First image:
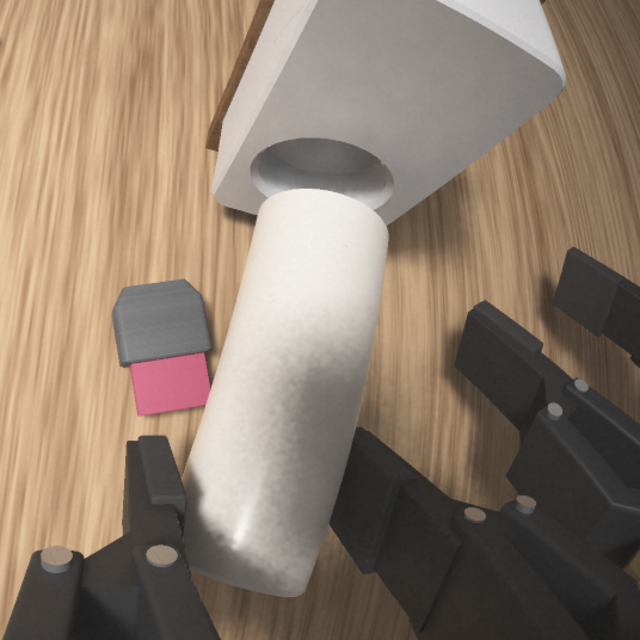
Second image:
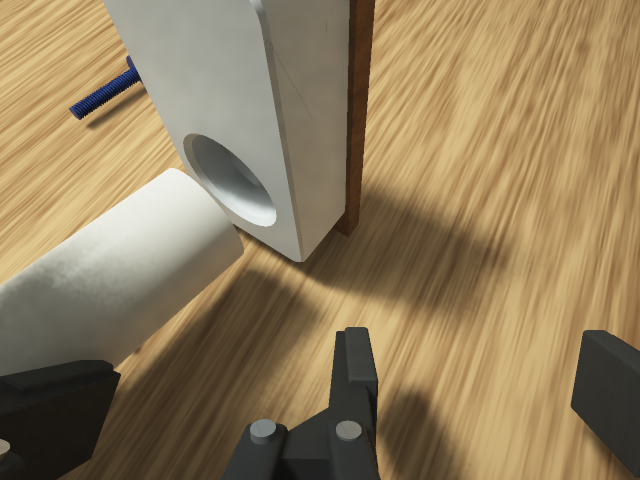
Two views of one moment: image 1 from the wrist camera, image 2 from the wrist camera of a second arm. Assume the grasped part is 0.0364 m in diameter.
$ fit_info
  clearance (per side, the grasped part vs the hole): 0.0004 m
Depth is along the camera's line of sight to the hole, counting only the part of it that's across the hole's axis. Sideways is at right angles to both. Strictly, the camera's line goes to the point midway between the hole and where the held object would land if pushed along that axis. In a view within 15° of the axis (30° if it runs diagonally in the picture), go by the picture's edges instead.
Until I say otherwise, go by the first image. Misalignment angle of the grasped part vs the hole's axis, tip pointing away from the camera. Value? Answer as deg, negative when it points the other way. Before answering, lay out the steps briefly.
If it were straight, the grasped part would be seen about 64° from end-on
It's seen about 59° from end-on
Its rear end leans 64 - 59 = 5° closer to the camera, so its tip points farther from the camera
Answer: 5
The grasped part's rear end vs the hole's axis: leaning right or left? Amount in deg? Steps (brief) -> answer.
Tip at x=322, y=229
50 mm back along its center line: x=282, y=411
If it were straight, that would be at x=295, y=417
The difference has a component of 13.7 px left
At about 4.06 px/mm, that's 13.7 / 4.06 = 3.4 mm
Its rear end leans asin(3.4 / 50) = 4° that way, so its tip points right
Answer: 4 degrees left
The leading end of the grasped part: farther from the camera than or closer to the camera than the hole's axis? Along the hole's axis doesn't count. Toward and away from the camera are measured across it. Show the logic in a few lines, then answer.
The first image: tip at x=322, y=229, hole at x=321, y=181
The second image: tip at x=205, y=214, hole at x=229, y=183
Let g be the gap along the axis, d the offset away from the first image's camera, and s the offset to the right in the first image
s ≈ 1.4 mm
In the first image it looks 12.6 mm out along the axis: 0.86 g + 0.52 d = 12.6
In the second image it looks 1.8 mm across the axis (down is positive): 0.87 d + 0.5 s = 1.8
Solving: g = 13.9 mm, d = 1.3 mm
Answer: Farther
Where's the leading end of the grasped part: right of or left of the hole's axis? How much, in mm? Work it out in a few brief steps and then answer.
Tip at x=322, y=229, hole at x=321, y=181
Gap along the axis ≈ 14.0 mm
Pushed straight in, it lands at x=326, y=184
Its miss has a component of 4.8 px right
Scale that way ≈ 3.52 px/mm
Offset = 4.8 / 3.52 = 1.4 mm
Answer: 1.4 mm right
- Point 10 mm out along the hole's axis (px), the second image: x=209, y=203
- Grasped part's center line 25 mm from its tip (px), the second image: x=141, y=264
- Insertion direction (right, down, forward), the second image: [0.58, -0.71, 0.41]
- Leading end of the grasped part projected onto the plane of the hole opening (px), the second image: x=233, y=186
